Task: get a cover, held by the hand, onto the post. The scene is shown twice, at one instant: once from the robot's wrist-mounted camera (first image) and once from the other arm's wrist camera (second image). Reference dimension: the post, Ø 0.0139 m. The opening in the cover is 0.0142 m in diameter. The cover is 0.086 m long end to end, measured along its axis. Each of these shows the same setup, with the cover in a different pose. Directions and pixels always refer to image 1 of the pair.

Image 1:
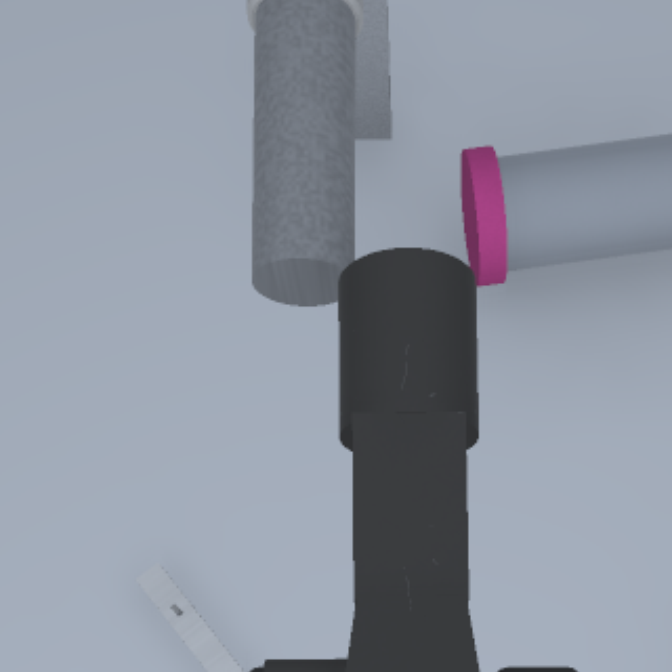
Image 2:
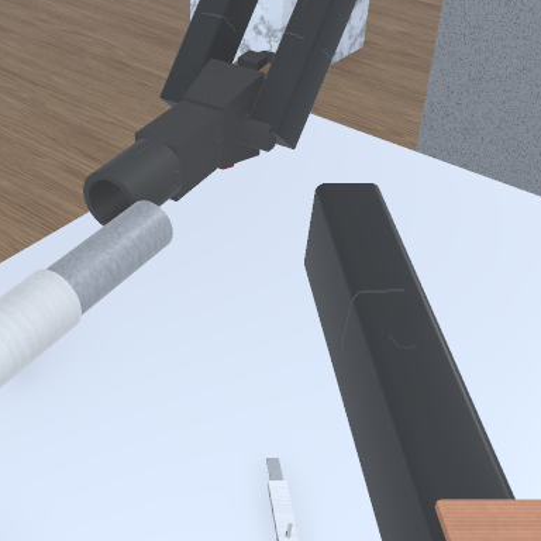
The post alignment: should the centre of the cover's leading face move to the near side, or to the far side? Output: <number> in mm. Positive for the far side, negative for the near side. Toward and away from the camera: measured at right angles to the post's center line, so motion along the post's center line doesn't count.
1.8
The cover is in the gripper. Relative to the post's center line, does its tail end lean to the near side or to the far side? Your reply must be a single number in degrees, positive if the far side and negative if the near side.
-0.9
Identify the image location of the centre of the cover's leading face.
(407, 281)
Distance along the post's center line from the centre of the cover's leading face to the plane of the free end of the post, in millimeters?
0.3 mm

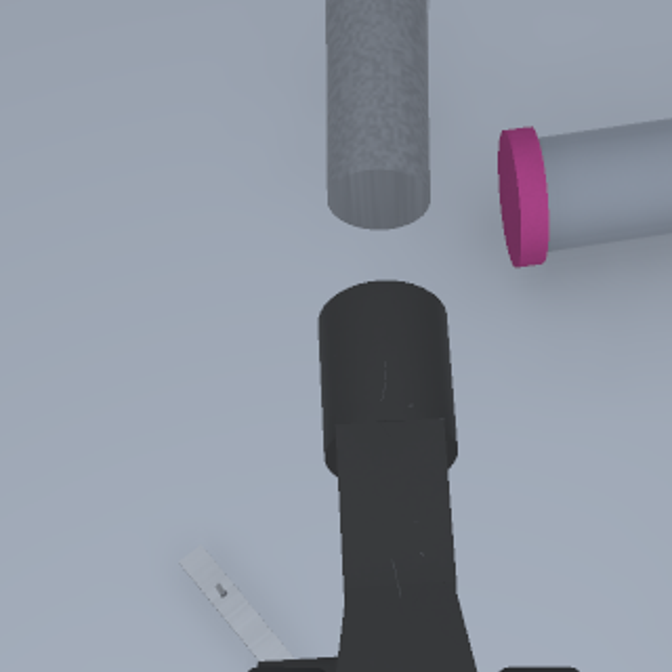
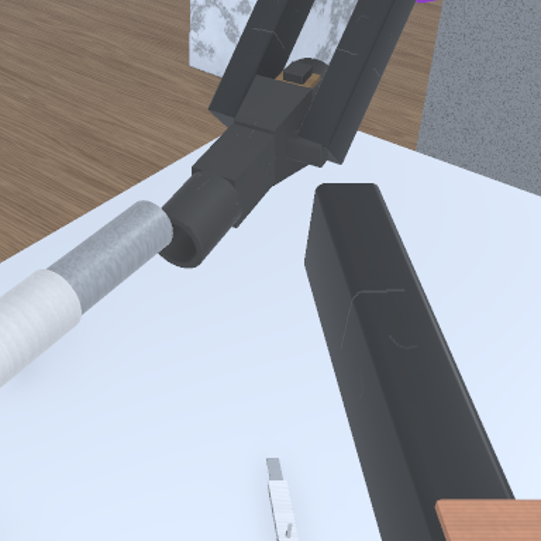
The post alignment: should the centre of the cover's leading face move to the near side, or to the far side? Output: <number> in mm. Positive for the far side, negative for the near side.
-12.2
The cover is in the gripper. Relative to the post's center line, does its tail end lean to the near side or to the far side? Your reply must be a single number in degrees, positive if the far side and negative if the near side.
-8.1
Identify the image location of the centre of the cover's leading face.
(382, 320)
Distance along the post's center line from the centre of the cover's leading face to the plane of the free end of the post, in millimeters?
10.8 mm

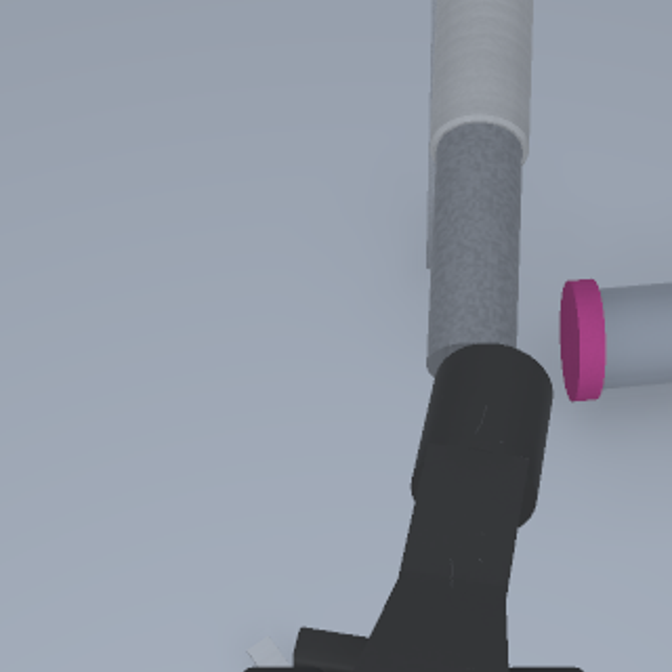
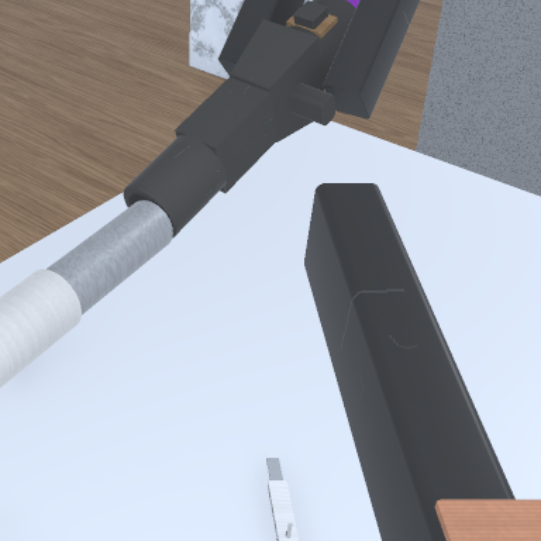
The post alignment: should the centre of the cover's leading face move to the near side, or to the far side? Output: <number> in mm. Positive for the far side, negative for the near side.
-0.2
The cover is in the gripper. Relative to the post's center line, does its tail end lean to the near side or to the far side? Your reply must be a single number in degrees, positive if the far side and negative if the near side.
-19.2
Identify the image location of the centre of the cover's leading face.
(493, 389)
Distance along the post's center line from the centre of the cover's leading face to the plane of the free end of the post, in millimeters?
3.7 mm

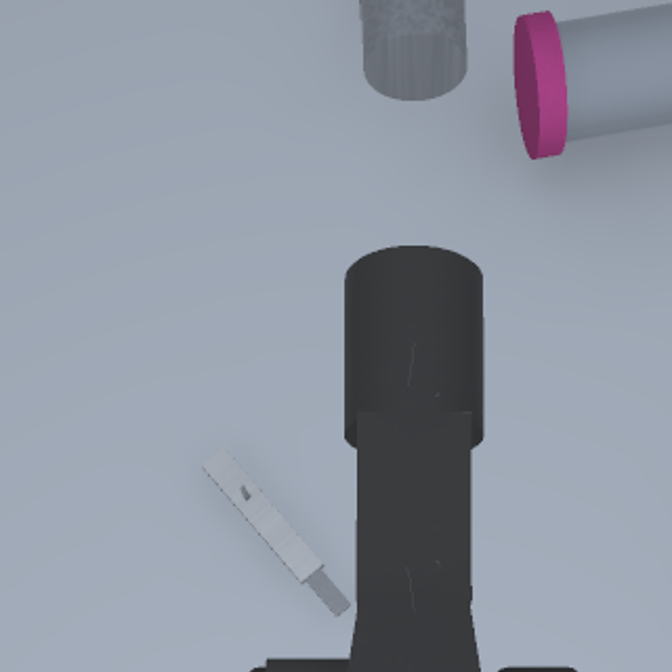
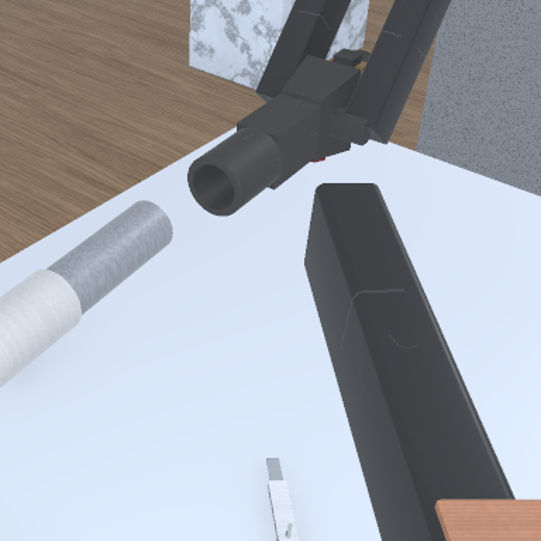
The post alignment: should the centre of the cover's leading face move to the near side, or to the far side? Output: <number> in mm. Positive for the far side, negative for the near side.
-2.5
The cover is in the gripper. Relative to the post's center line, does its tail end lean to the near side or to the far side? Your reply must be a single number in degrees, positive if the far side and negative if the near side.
0.0
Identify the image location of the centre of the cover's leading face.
(414, 278)
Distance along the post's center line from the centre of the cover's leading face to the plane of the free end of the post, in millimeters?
27.9 mm

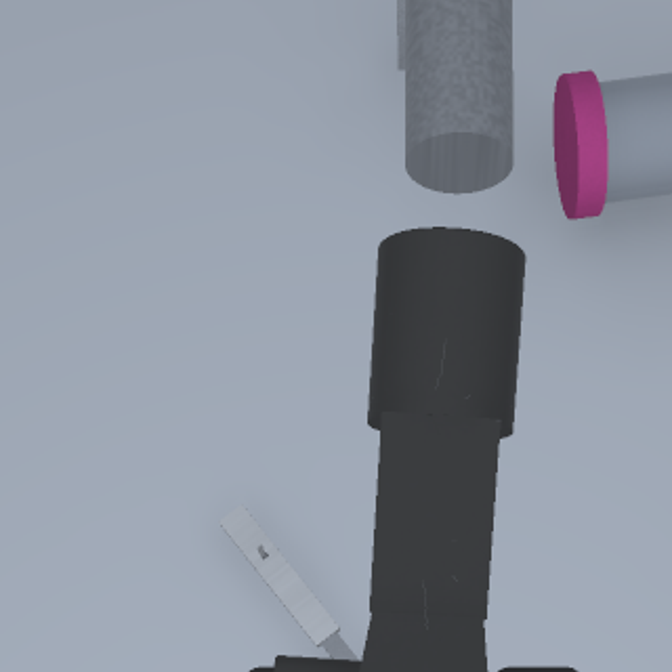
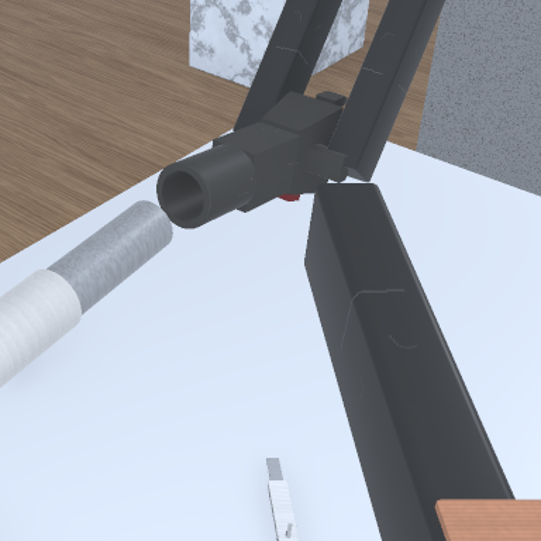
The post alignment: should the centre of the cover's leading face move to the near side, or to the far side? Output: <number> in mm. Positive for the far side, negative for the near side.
2.3
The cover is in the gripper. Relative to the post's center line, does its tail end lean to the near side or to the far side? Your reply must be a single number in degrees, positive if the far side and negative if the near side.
9.9
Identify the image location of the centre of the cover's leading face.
(452, 252)
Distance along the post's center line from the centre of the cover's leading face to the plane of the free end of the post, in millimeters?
12.8 mm

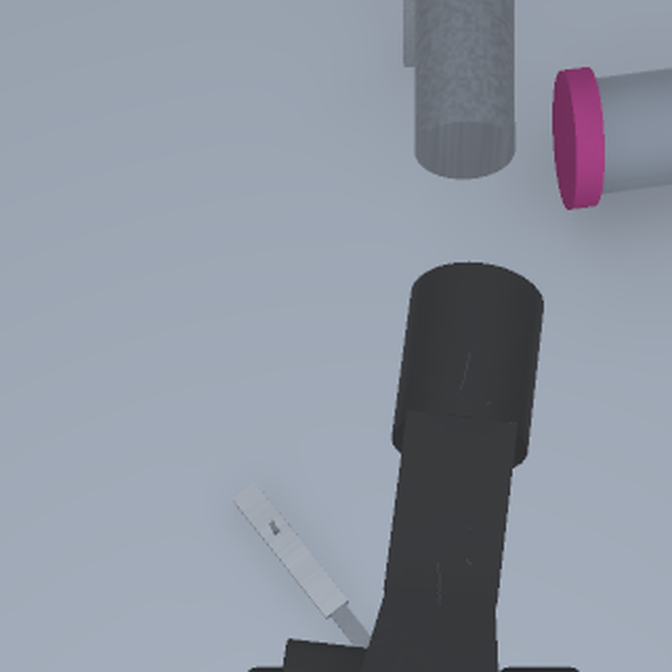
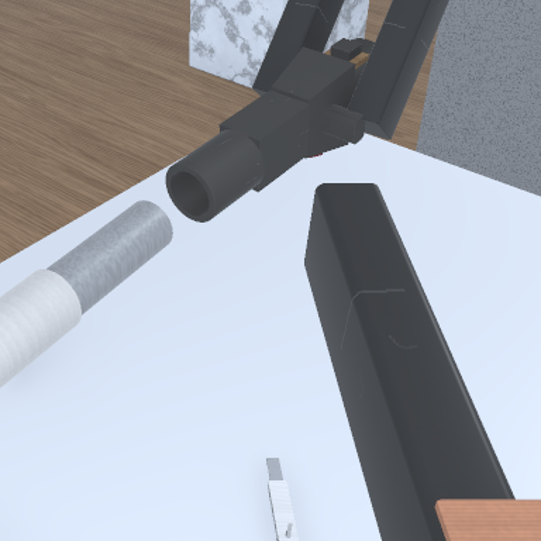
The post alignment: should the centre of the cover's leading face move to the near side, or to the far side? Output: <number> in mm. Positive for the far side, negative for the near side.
-1.9
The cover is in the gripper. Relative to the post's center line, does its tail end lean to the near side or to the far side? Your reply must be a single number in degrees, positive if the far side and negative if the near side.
-5.5
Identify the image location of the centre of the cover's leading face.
(477, 299)
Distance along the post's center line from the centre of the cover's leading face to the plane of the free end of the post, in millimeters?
20.4 mm
